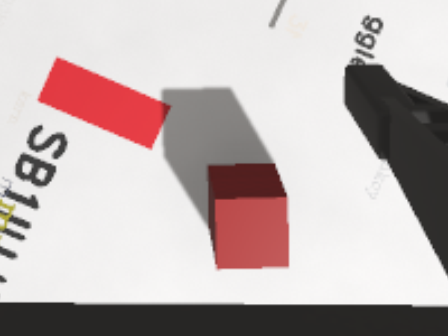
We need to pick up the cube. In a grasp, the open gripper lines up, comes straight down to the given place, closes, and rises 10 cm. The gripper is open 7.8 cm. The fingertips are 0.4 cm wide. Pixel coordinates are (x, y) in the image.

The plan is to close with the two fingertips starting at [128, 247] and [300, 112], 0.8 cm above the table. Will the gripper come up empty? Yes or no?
Yes
